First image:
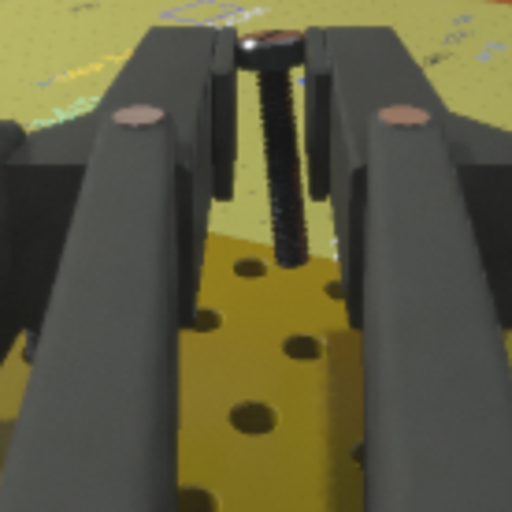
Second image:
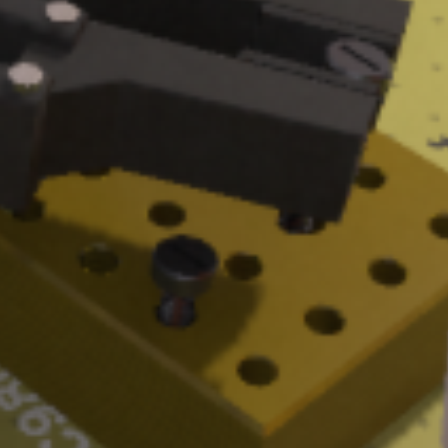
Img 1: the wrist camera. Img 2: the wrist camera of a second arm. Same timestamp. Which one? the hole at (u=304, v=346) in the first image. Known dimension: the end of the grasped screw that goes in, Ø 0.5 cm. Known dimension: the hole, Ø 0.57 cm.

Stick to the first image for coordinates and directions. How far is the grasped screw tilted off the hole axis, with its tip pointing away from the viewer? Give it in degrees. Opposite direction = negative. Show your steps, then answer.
If it were straight, the grasped screw would be seen about 60° from end-on
It's seen about 67° from end-on
Its back end leans 67 - 60 = 7° away from the viewer, so its tip points toward the viewer
Final answer: -7

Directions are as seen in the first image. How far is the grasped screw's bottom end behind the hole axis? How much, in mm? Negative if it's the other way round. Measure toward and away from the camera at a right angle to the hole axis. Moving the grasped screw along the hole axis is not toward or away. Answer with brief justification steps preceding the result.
The first image: tip at [292, 261], hole at [304, 346]
The second image: tip at [292, 225], hole at [242, 265]
Let g be the gap along the axis, d the offset away from the first image's camera, and s the offset to the right in the first image
s ≈ -1.8 mm
In the first image it looks 10.8 mm out along the axis: 0.83 g + 0.56 d = 10.8
In the second image it looks 5.8 mm across the axis (right is positive): 0.99 d - 0.15 s = 5.8
Solving: g = 9.2 mm, d = 5.6 mm
Final answer: 5.6

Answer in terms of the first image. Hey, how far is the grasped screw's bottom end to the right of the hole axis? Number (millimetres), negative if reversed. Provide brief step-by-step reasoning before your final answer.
Tip at [292, 261], hole at [304, 346]
Gap along the axis ≈ 9.2 mm
Pushed straight in, it lands at [292, 322]
Its miss has a component of 13.0 px to the left
Scale that way ≈ 7.39 px/mm
Offset = 13.0 / 7.39 = 1.8 mm
Final answer: -1.8

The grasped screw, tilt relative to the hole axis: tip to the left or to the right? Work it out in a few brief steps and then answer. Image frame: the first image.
Tip at [292, 261]
30 mm back along its center line: [270, 43]
If it were straight, that would be at [294, 49]
The difference has a component of 23.8 px to the left
At about 7.76 px/mm, that's 23.8 / 7.76 = 3.1 mm
Its back end leans asin(3.1 / 30) = 6° that way, so its tip points to the right
Final answer: Right
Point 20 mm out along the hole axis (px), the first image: [306, 208]
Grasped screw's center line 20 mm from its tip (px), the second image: [334, 120]
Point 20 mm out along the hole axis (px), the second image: [263, 167]
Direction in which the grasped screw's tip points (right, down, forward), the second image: [-0.14, 0.75, 0.64]
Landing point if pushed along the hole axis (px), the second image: [281, 269]

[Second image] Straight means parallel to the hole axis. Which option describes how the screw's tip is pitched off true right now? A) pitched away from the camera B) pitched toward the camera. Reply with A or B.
B

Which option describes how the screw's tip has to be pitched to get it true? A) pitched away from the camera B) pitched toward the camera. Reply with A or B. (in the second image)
A
